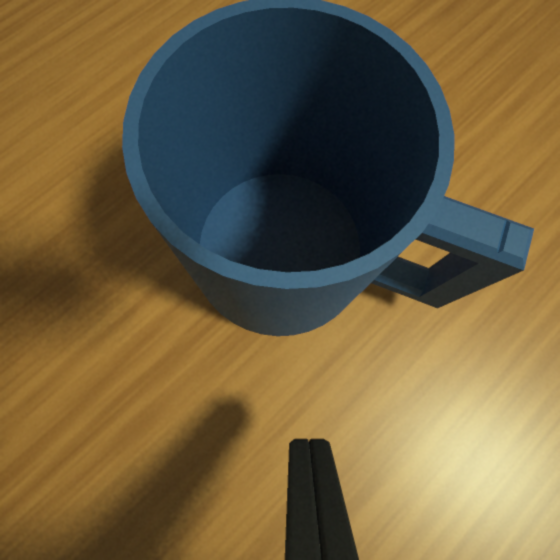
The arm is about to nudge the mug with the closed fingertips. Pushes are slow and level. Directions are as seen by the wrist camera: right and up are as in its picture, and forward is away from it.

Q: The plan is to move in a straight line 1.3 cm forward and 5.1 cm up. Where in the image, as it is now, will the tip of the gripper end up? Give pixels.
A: (304, 270)

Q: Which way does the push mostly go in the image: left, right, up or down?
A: up

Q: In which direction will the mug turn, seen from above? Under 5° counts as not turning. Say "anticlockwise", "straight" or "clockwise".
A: straight

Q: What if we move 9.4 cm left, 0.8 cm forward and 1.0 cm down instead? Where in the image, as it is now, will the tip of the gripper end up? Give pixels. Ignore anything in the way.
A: (2, 470)
